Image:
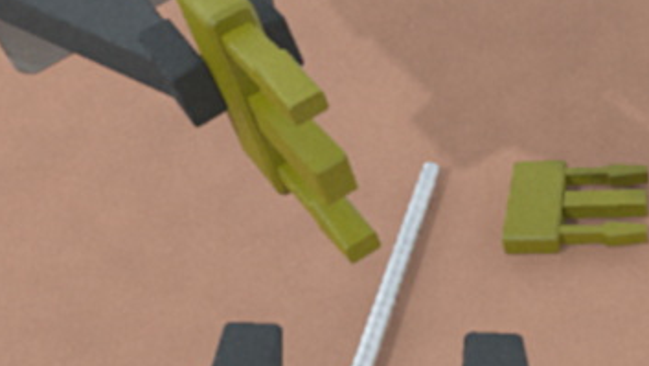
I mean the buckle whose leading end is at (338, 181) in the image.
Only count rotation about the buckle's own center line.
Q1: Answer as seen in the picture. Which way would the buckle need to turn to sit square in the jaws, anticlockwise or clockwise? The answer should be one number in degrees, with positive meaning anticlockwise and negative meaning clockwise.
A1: 3.0

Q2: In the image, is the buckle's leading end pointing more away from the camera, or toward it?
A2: Toward

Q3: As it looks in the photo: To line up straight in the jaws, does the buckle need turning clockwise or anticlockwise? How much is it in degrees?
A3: Anticlockwise, 3.0°

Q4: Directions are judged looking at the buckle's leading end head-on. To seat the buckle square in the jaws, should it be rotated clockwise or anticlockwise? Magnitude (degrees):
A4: Anticlockwise, 3.0°
